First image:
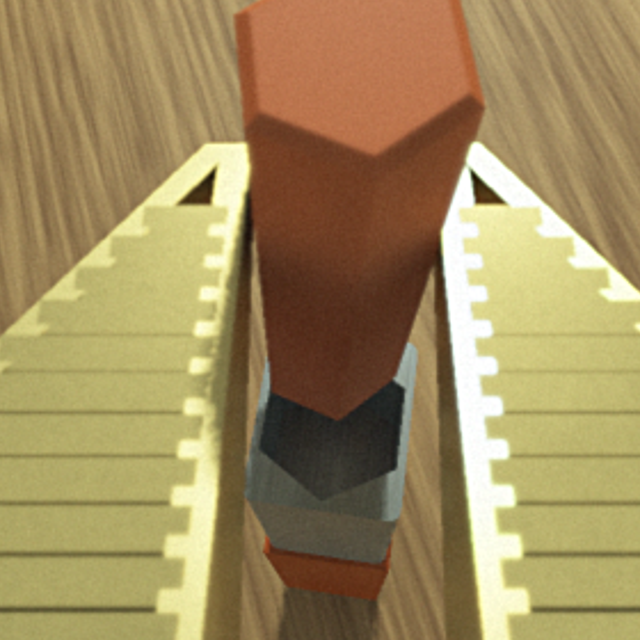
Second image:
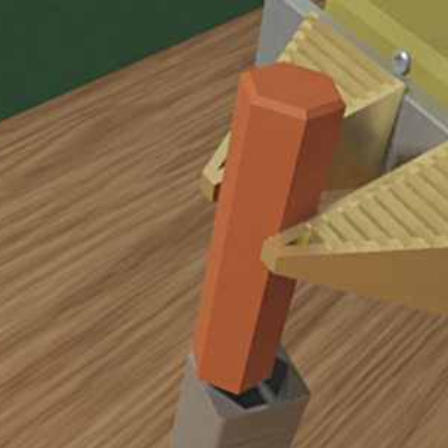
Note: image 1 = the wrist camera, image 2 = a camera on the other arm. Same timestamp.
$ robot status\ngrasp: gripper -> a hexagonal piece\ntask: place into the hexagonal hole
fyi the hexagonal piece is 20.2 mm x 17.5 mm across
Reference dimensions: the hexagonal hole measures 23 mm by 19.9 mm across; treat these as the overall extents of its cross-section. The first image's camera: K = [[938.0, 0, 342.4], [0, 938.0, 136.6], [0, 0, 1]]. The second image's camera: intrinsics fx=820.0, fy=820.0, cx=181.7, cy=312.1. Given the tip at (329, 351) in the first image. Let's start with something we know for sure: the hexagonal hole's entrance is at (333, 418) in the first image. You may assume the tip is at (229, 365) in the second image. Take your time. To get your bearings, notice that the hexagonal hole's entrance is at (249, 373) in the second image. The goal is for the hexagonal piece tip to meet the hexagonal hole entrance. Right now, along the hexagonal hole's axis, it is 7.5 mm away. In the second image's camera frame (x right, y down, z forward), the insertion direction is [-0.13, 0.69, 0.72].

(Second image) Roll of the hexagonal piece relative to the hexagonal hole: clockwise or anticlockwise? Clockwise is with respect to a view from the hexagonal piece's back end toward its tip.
Anticlockwise

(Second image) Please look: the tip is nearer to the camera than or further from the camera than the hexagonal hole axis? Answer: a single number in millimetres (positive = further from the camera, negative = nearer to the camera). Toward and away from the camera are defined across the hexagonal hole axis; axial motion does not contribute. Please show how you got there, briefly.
The second image: tip at (229, 365), hexagonal hole at (249, 373)
The first image: tip at (329, 351), hexagonal hole at (333, 418)
Let g be the gap along the axis, d the offset away from the second image's camera, and s the offset to the right in the second image
s ≈ -5.1 mm
In the second image it looks 0.6 mm out along the axis: 0.66 g + 0.75 d + 0.01 s = 0.6
In the first image it looks 9.2 mm out along the axis: 0.23 g - 0.72 d - 0.66 s = 9.2
Solving: g = 7.5 mm, d = -5.7 mm
=> -5.7

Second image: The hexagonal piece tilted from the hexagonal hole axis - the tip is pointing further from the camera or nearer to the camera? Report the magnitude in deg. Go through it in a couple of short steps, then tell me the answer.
If it were straight, the hexagonal piece would be seen about 41° from end-on
It's seen about 43° from end-on
Its back end leans 43 - 41 = 2° further from the camera, so its tip points nearer to the camera
=> 2 degrees nearer

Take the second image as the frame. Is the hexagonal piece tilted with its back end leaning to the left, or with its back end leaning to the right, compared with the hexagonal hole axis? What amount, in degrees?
1 degree left
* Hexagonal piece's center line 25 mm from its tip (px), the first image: (335, 289)
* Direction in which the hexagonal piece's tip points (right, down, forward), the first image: [-0.04, 0.49, 0.87]
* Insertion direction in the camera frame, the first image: [0.00, 0.50, 0.87]
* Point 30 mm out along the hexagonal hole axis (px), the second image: (274, 289)
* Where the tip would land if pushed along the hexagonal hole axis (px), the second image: (224, 385)
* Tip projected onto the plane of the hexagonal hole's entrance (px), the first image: (329, 366)

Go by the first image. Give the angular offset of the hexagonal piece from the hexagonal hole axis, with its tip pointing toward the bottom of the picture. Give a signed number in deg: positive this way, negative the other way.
0
